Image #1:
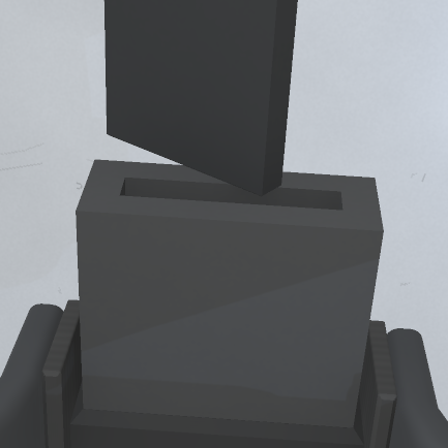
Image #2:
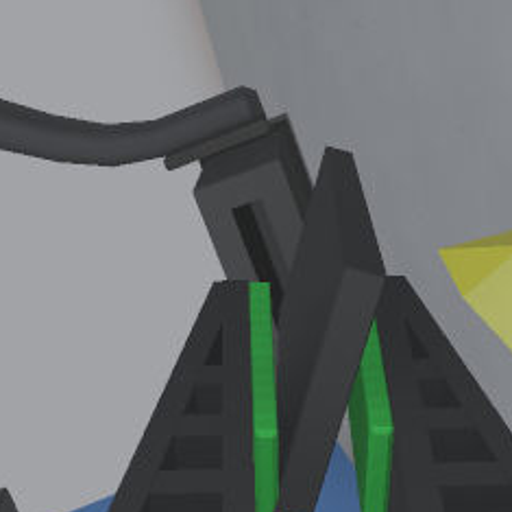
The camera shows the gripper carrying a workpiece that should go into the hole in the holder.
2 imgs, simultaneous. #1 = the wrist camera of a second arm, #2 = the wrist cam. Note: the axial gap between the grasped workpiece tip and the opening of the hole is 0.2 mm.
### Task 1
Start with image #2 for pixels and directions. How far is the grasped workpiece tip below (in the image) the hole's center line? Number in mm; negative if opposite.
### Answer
-8.0

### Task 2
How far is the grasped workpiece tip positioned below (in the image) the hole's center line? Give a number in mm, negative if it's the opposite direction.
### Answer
-8.0

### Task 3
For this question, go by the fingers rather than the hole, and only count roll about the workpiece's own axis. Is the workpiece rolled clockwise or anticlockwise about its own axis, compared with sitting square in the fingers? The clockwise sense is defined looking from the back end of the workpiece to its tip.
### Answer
Clockwise

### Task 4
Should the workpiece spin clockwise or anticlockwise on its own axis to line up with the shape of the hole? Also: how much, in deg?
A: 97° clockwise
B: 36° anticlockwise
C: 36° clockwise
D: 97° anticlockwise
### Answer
B

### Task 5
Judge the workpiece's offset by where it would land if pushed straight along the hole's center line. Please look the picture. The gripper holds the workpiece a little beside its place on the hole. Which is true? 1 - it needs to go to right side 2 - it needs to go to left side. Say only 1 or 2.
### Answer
2

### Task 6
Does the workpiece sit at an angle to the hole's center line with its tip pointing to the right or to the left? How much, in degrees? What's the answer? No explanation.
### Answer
0°

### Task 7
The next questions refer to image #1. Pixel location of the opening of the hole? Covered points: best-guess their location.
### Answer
[231, 193]

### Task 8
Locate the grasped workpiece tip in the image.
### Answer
[190, 159]

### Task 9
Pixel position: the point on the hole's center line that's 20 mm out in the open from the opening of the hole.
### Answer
[241, 25]

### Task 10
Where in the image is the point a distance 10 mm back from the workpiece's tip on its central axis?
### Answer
[193, 82]

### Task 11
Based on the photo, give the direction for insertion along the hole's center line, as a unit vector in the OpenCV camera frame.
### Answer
[-0.04, 0.83, 0.56]

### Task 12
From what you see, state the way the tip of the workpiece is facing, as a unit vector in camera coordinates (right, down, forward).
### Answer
[-0.04, 0.83, 0.56]

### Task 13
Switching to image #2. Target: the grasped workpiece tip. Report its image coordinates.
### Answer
[315, 232]

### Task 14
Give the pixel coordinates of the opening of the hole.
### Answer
[276, 284]

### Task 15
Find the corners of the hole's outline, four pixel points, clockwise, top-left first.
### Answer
[230, 209], [261, 198], [321, 356], [291, 367]

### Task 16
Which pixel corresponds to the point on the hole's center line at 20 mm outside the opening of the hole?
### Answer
[274, 324]

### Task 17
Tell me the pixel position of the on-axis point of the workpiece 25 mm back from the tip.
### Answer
[318, 275]

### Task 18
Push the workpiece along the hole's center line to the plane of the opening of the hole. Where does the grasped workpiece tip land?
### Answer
[315, 231]

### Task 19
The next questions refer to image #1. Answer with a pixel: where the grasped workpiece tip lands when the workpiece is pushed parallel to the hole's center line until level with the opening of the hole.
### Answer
[190, 161]
